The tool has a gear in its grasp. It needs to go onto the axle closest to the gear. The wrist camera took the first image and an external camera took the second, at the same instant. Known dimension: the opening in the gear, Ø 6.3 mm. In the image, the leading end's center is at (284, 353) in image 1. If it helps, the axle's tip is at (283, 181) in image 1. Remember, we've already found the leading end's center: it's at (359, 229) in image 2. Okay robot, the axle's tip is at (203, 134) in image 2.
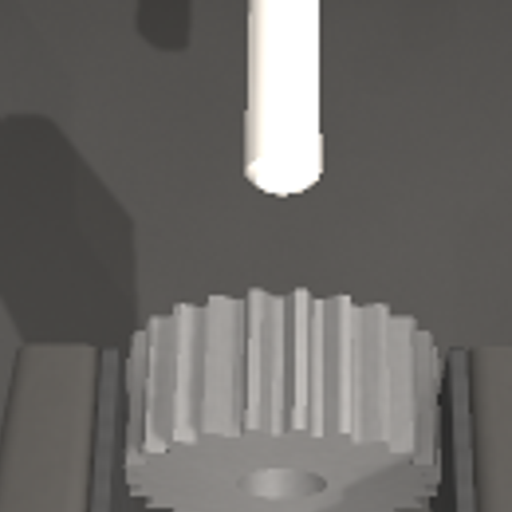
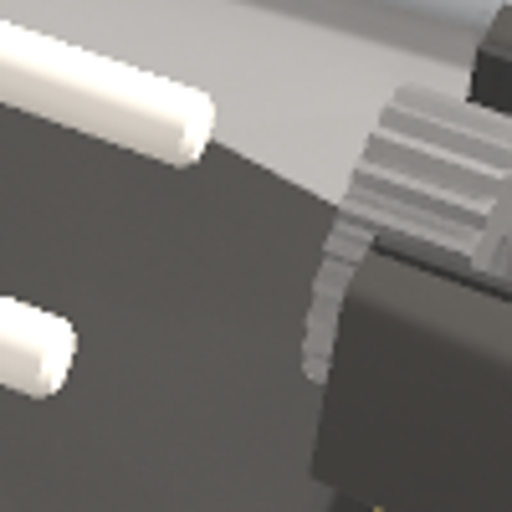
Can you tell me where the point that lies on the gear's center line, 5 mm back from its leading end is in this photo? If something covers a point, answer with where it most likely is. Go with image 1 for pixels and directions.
(282, 421)

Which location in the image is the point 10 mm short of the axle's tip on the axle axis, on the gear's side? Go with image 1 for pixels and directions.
(282, 308)

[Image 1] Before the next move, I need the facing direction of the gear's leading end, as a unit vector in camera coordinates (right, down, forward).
[0.01, -0.86, 0.51]

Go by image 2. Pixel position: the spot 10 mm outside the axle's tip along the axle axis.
(338, 183)

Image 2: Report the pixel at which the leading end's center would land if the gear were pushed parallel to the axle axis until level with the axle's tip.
(198, 171)

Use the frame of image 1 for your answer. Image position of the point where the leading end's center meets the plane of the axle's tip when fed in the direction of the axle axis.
(284, 204)

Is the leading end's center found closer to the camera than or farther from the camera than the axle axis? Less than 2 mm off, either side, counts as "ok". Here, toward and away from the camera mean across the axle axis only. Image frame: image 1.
Farther

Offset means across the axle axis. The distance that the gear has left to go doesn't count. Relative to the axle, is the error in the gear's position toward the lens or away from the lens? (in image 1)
Away from the lens

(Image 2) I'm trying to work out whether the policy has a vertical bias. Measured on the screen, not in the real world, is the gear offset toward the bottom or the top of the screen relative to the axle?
Bottom

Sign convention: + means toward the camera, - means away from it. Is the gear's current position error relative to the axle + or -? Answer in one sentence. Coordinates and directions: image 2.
The error is -.

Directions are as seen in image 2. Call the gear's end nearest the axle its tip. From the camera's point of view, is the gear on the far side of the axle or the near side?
The far side
